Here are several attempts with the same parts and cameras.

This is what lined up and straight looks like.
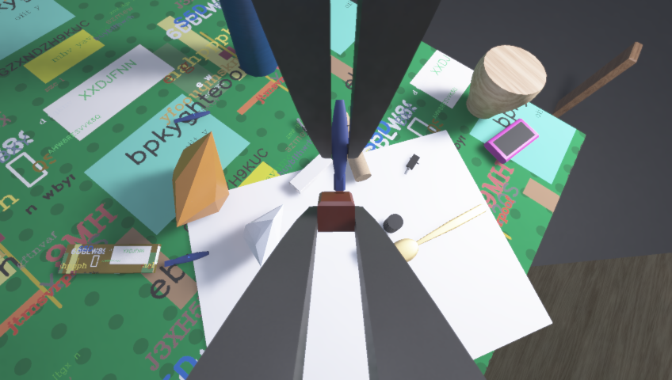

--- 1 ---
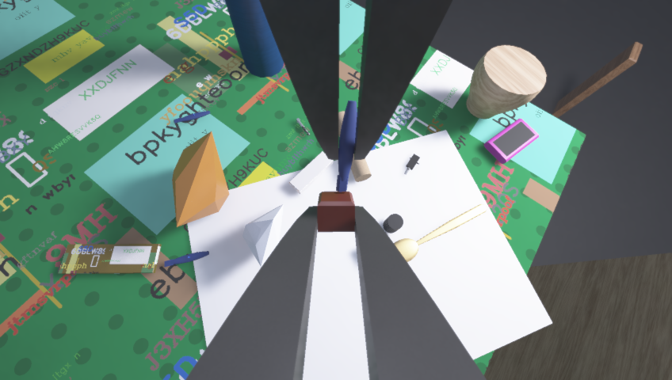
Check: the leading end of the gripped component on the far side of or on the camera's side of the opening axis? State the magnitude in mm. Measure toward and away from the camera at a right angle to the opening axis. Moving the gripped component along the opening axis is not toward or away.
far side, 0.2 mm
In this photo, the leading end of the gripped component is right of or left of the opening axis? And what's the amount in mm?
right, 1.2 mm
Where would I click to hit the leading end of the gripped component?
x=341, y=191
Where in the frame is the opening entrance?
x=339, y=192
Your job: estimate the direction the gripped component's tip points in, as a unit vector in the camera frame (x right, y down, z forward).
[-0.10, 0.92, 0.39]
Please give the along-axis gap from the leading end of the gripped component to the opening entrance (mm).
1.1 mm

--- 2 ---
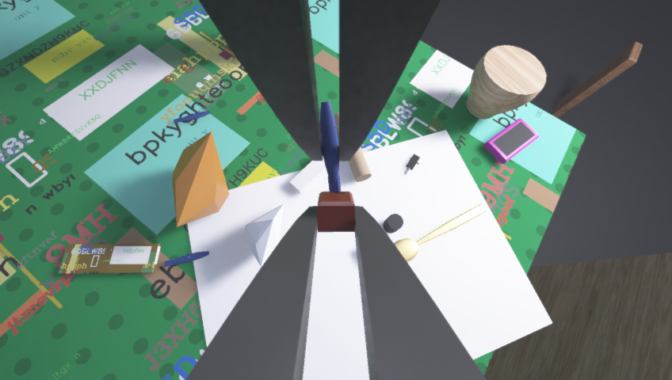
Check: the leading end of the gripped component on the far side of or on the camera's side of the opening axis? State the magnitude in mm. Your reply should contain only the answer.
camera's side, 0.4 mm
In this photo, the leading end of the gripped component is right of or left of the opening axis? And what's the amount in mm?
left, 2.6 mm
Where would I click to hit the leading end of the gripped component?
x=335, y=192
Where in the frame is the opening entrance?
x=339, y=192
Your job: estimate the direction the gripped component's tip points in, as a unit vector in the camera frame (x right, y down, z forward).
[0.10, 0.91, 0.39]
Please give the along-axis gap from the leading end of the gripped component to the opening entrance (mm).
0.7 mm

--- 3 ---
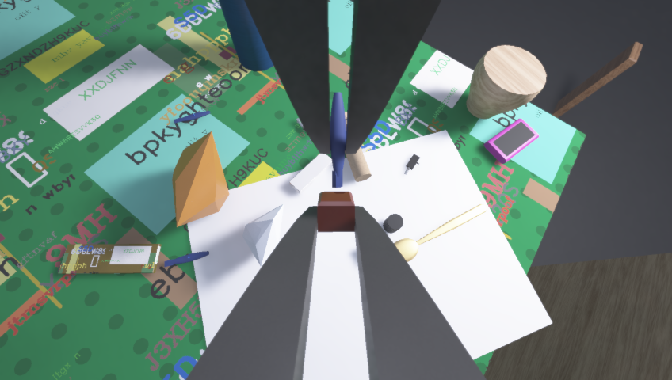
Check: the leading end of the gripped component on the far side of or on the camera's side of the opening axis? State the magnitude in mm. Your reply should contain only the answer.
camera's side, 4.0 mm
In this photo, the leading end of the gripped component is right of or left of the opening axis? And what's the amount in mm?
left, 0.8 mm
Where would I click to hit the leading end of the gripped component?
x=338, y=187
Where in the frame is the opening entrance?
x=339, y=192
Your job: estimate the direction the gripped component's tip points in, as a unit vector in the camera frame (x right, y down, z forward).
[0.01, 0.95, 0.30]
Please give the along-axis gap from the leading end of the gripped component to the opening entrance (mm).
4.4 mm

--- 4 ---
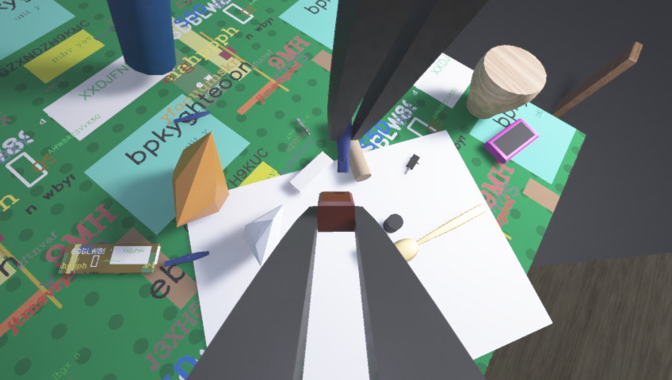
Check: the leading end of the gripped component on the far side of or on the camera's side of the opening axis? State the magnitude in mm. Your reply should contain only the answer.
far side, 6.8 mm
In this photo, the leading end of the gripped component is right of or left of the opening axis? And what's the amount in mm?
right, 1.9 mm
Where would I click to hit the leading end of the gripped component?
x=343, y=172
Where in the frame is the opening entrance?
x=339, y=192
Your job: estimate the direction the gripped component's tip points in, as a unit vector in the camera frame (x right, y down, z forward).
[-0.01, 0.99, 0.15]
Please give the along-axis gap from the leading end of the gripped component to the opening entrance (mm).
10.2 mm

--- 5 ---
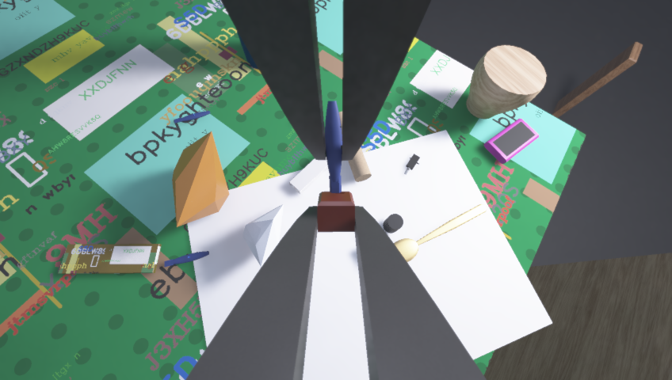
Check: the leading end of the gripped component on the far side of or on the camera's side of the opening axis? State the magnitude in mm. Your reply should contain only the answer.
camera's side, 1.6 mm
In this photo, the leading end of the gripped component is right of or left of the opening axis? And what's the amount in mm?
left, 2.3 mm
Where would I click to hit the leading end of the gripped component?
x=335, y=192
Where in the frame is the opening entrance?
x=339, y=192
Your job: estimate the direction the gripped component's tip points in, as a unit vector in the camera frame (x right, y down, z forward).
[0.04, 0.96, 0.27]
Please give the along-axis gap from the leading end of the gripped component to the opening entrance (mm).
0.7 mm

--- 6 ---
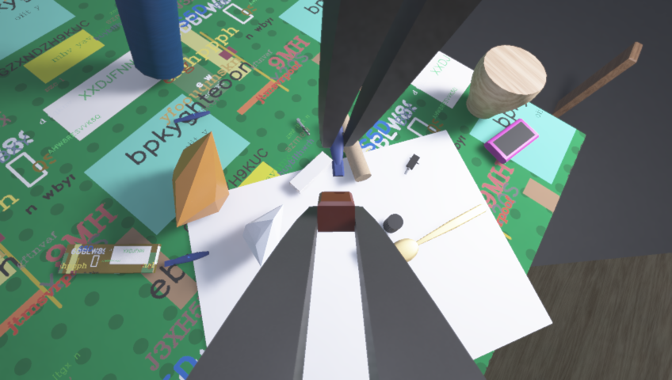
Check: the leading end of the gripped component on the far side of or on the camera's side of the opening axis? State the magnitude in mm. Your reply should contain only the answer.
far side, 1.6 mm
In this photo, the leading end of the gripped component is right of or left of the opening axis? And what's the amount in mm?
left, 0.5 mm
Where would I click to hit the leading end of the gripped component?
x=338, y=176
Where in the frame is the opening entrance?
x=339, y=192
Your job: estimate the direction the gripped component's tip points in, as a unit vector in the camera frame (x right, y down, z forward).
[0.08, 0.97, -0.25]
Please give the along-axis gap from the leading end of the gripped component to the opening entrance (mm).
9.4 mm

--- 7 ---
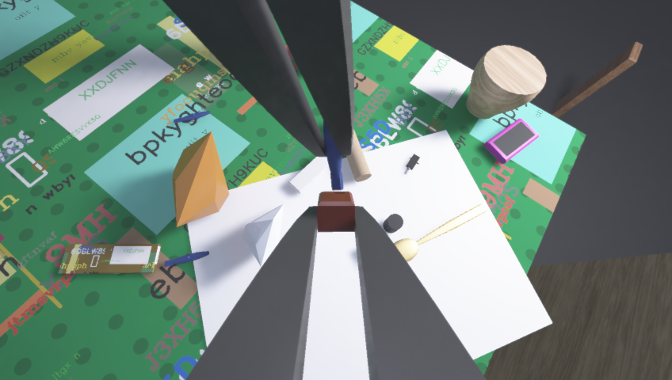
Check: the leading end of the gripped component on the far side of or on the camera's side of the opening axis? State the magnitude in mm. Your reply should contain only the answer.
camera's side, 5.6 mm
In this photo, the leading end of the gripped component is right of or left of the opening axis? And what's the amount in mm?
left, 1.3 mm
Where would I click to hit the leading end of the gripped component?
x=337, y=190
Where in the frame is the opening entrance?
x=339, y=192
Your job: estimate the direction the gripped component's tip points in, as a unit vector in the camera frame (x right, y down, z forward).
[0.09, 0.97, 0.23]
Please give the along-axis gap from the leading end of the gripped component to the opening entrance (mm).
3.3 mm
